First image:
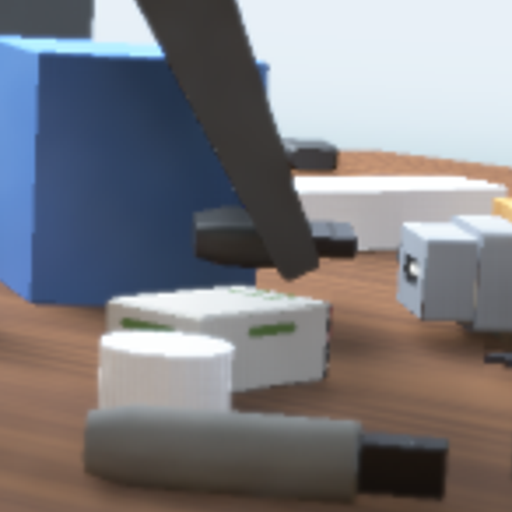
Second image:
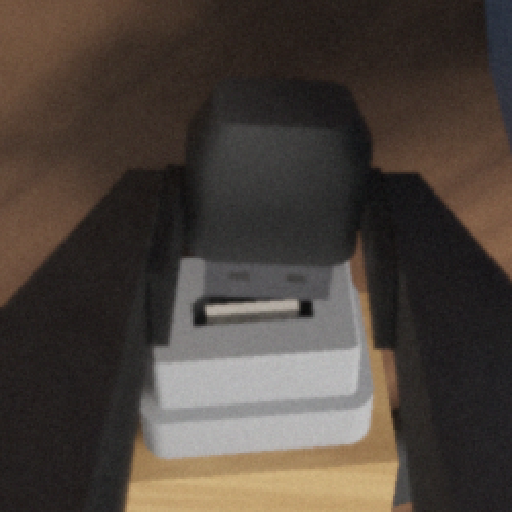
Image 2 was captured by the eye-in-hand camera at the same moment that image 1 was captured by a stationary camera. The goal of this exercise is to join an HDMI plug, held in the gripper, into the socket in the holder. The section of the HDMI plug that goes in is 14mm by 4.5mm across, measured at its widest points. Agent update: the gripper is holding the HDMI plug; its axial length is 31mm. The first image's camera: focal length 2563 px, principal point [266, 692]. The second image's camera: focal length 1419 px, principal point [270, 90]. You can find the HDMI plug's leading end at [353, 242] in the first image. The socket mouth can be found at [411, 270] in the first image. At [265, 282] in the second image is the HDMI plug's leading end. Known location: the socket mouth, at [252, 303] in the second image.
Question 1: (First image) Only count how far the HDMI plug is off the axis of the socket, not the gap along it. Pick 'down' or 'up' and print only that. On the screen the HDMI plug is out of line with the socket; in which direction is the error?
up
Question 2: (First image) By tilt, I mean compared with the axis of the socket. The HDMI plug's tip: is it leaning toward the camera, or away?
toward
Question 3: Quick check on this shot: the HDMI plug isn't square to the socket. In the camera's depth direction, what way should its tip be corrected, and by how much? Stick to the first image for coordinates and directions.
Away from the camera, 3°
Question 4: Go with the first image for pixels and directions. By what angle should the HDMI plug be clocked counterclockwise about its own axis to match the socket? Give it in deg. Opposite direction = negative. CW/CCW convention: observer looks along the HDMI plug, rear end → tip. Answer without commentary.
6
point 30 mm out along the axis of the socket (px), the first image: [256, 263]
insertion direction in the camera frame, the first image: [0.99, 0.02, 0.15]
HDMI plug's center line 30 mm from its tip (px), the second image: [283, 106]
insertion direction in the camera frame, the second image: [0.00, 0.66, 0.75]
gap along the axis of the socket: 11.5 mm
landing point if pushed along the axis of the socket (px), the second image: [265, 336]
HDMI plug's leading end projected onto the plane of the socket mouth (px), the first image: [411, 244]
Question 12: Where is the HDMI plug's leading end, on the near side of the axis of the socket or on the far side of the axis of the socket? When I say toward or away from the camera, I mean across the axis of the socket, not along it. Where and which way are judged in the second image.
near side
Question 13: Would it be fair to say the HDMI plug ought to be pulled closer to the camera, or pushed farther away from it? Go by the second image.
pushed
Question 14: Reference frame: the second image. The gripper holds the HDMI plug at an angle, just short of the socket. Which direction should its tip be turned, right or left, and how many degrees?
Right, 3 degrees
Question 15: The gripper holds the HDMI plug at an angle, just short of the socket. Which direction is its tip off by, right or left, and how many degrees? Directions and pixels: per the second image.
Left, 3 degrees
